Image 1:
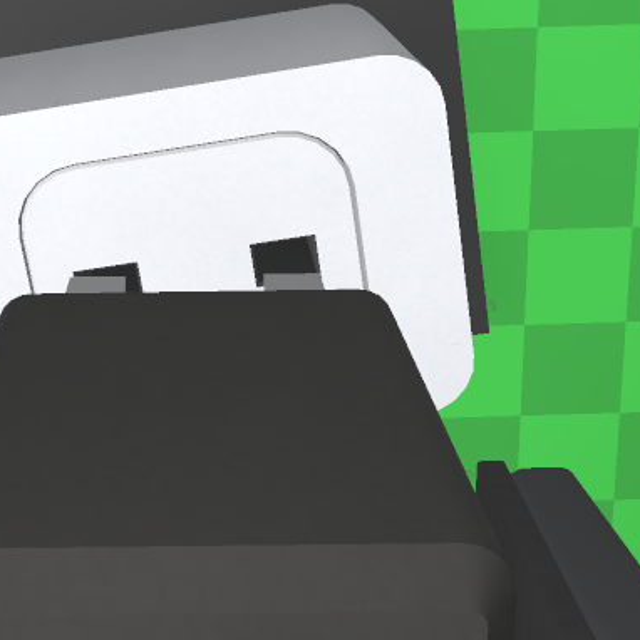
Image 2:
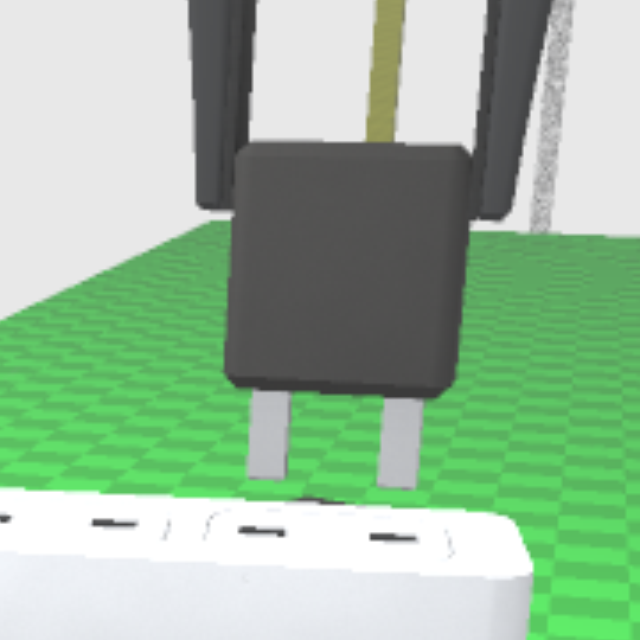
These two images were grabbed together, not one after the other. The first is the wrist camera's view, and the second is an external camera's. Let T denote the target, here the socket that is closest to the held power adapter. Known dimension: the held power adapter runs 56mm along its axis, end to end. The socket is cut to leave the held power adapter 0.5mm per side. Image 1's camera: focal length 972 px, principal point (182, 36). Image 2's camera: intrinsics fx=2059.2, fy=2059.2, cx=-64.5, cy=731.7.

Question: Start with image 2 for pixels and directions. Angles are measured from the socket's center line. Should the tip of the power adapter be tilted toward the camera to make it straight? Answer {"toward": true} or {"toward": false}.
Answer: {"toward": false}
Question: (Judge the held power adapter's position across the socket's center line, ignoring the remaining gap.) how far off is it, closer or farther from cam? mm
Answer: farther, 2 mm
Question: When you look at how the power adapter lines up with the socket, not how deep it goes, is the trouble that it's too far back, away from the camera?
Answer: Yes
